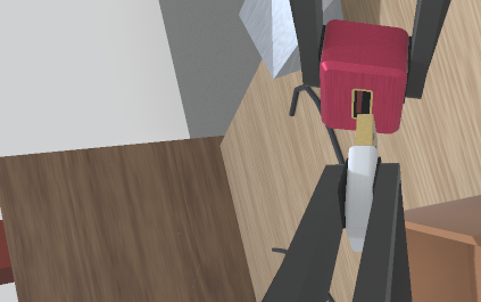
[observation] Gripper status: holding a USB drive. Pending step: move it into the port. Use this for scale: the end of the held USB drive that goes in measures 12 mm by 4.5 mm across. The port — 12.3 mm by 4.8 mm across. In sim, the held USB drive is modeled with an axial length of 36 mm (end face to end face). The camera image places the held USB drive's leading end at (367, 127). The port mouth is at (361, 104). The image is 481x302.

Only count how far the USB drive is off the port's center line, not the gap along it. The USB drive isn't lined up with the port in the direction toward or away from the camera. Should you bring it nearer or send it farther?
Farther
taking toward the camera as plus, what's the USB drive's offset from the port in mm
+1.2 mm
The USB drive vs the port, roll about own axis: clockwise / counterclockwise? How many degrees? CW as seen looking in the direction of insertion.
Counterclockwise, 10 deg
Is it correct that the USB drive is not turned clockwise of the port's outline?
Yes
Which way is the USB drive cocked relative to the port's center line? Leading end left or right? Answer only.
Left
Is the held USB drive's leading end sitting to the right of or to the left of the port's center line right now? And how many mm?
Right, 2.2 mm
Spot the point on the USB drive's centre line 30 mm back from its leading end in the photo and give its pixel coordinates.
(363, 218)
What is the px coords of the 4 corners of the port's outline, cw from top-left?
(354, 89), (371, 91), (368, 118), (353, 117)
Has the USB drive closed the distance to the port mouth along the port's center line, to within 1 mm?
No
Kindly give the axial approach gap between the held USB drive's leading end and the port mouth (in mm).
8.9 mm
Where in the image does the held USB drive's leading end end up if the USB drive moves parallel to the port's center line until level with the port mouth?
(369, 103)
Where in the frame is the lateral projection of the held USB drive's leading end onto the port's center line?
(359, 128)
